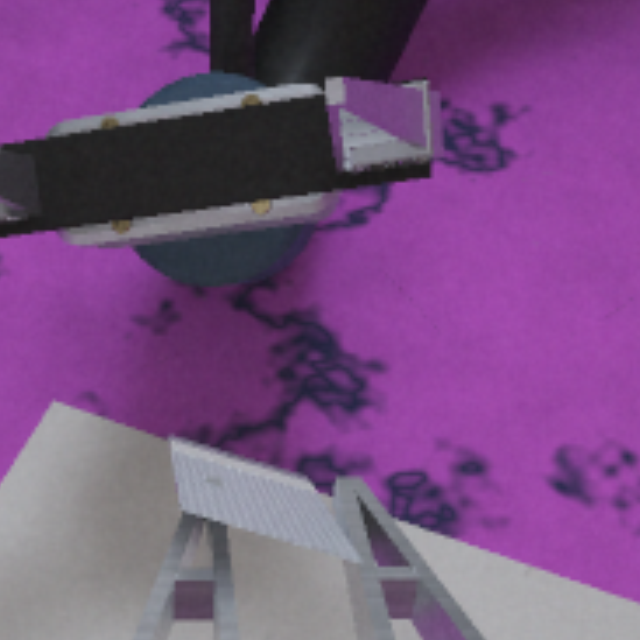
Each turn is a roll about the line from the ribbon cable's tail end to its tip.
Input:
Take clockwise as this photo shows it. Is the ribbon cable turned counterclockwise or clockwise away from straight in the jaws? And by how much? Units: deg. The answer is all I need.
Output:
Clockwise, 18°

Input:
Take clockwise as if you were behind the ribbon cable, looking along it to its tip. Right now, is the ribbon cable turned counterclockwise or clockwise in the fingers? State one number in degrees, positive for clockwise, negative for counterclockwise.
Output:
18
